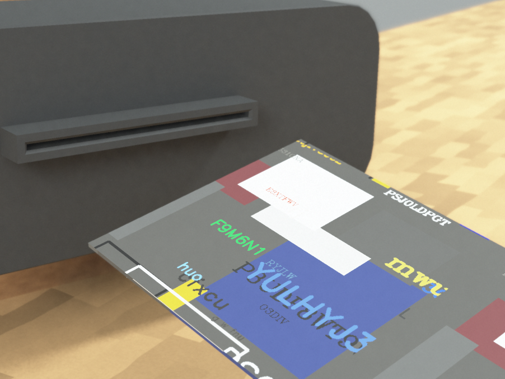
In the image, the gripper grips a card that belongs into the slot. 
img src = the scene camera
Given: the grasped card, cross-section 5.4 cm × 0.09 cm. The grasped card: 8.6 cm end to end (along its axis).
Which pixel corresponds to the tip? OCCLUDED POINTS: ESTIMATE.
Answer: (202, 188)
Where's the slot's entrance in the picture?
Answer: (148, 130)
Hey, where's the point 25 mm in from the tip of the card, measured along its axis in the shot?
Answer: (287, 243)
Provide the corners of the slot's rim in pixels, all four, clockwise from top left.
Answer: (32, 144), (246, 112), (246, 117), (33, 150)
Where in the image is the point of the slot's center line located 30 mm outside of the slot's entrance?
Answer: (234, 163)
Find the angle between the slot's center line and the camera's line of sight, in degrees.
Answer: 35
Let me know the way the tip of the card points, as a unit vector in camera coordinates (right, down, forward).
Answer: [-0.67, -0.38, 0.64]
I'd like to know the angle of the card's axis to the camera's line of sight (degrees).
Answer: 48
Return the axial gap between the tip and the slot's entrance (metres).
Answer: 0.0176
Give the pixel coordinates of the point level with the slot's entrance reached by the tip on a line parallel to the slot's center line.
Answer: (155, 167)
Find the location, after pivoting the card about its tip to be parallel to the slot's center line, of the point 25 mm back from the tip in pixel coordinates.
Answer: (282, 223)
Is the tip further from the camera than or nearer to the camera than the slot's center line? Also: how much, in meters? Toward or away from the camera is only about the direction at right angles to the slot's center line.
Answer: 0.0053 m further
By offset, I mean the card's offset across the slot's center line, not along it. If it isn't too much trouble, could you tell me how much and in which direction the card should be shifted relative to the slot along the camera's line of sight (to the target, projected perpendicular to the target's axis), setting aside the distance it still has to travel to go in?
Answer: 5.3 mm toward the camera
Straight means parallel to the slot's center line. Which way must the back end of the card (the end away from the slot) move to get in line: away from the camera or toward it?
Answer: Toward it
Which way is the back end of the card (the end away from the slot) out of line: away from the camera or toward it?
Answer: Away from the camera
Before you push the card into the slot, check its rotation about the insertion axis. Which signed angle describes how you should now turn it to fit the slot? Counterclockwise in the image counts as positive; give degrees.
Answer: -13°
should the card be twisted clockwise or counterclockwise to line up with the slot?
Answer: clockwise
